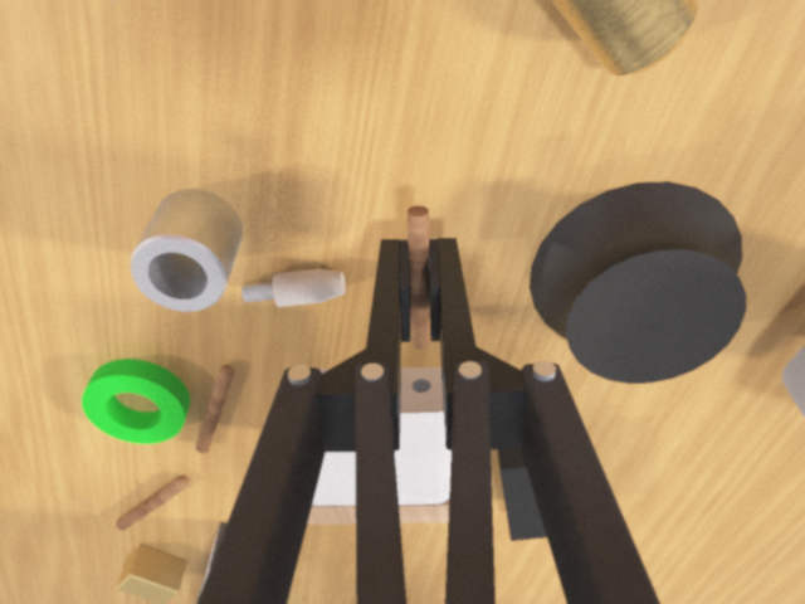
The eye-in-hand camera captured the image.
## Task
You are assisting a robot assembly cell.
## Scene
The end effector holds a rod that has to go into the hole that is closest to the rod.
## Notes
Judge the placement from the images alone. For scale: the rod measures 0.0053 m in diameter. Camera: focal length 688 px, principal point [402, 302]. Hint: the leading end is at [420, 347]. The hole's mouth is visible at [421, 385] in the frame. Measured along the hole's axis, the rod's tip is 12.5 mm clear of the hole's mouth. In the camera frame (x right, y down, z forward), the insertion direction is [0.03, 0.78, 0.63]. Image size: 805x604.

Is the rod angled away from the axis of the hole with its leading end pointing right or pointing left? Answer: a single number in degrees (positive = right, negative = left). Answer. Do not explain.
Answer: 0.0

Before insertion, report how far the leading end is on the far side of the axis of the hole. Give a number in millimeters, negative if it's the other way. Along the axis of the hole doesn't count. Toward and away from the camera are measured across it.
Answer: 3.5

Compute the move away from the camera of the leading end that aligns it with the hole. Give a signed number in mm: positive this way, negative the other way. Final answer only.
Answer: -3.5

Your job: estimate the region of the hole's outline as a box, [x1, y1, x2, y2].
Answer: [411, 379, 430, 392]

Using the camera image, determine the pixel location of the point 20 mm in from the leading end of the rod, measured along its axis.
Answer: [419, 293]

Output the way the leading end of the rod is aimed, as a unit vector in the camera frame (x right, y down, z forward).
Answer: [0.03, 0.78, 0.63]

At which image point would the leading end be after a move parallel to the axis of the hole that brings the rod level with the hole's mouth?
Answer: [421, 377]

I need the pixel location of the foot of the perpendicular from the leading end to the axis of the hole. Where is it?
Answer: [420, 355]
